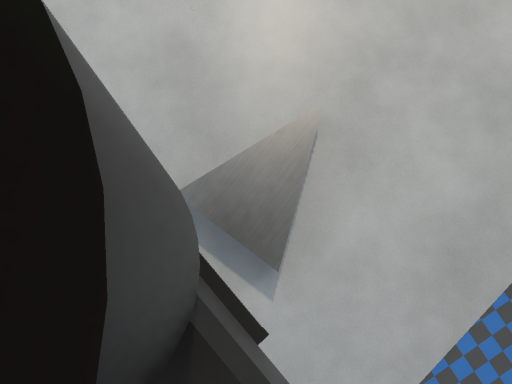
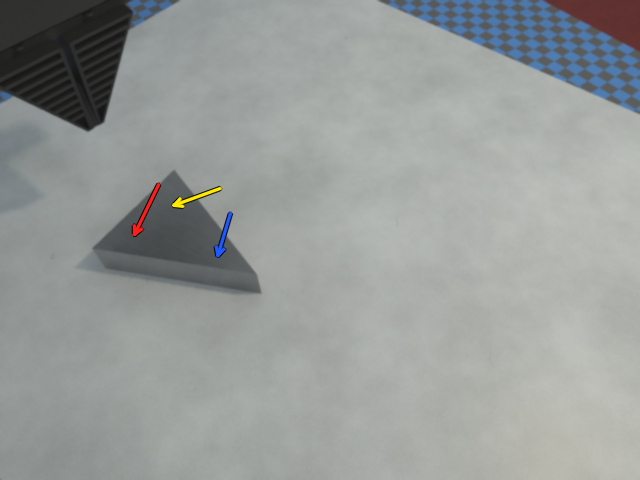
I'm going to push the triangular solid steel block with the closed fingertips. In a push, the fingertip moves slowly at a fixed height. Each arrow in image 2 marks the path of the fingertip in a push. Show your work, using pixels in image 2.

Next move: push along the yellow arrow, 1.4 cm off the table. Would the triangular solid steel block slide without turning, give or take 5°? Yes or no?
Center of mass: [177, 238]
Path: [220, 188] to [173, 205]
Looking along the push, its line passes 2.4 cm right of the center of mass.
Pushing on the right turns it counterclockwise.
Answer: No
